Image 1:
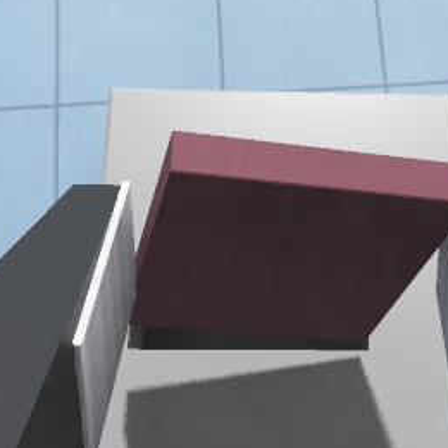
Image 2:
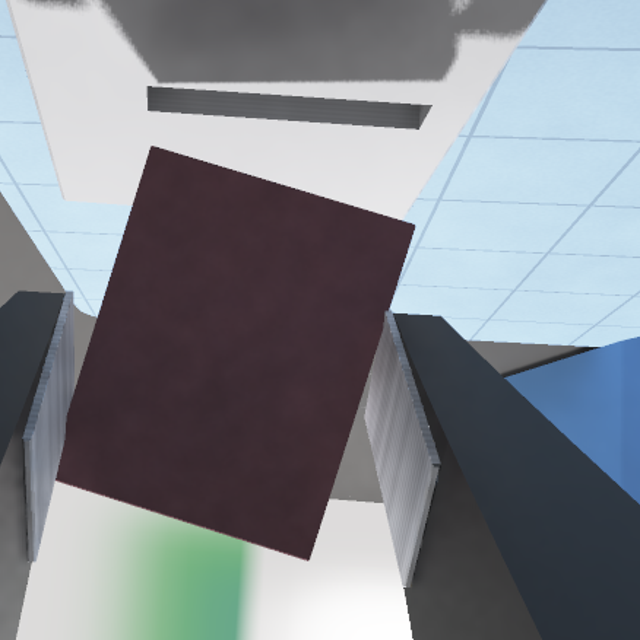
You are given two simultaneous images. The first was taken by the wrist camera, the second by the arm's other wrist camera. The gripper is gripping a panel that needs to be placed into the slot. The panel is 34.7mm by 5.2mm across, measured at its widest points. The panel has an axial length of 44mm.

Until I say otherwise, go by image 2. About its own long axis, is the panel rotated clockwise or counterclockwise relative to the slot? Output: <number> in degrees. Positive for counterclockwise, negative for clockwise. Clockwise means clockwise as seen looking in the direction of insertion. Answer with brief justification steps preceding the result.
Across its leading end, its midline runs from (152, 150) to (412, 228)
Matched to the slot, that would run from (152, 150) to (412, 228)
So it's rolled about 0°
=> 0
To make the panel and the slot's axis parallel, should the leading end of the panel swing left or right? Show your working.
Leading end at (281, 189)
30 mm back along its center line: (210, 412)
If it were straight, that would be at (266, 419)
The difference has a component of 56.6 px left
At about 7.97 px/mm, that's 56.6 / 7.97 = 7.1 mm
Its tail end leans asin(7.1 / 30) = 14° that way, so its leading end points right
=> left
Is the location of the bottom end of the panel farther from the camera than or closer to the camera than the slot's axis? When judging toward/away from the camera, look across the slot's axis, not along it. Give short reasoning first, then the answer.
Image 2: leading end at (281, 189), slot at (285, 108)
Image 1: leading end at (247, 316), slot at (249, 327)
Let g be the gap along the axis, d the offset away from image 2's camera, and s the offset to the right in image 2
s ≈ 0.1 mm
In image 2 it looks 9.9 mm out along the axis: 0.89 g + 0.45 d = 9.9
In image 1 it looks 1.5 mm out along the axis: 0.22 g + 0.97 d + 0.07 s = 1.5
Solving: g = 11.7 mm, d = -1.1 mm
=> closer
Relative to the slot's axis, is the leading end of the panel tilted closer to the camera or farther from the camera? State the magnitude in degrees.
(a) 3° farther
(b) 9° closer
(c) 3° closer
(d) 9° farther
b
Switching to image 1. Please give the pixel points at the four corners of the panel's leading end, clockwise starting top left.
(125, 289), (362, 309), (364, 342), (122, 325)
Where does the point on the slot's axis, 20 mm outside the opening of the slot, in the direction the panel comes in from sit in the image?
(245, 294)
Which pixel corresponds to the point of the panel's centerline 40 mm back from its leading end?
(316, 185)
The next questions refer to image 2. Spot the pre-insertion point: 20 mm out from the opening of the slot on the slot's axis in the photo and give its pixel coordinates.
(276, 254)
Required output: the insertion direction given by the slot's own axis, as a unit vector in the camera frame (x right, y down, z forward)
[0.08, -0.98, 0.15]
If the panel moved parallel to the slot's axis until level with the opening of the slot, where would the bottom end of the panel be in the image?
(286, 104)
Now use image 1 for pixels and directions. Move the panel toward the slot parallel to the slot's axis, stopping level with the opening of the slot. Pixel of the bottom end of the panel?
(249, 334)
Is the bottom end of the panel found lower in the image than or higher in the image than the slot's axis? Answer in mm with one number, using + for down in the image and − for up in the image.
1.1
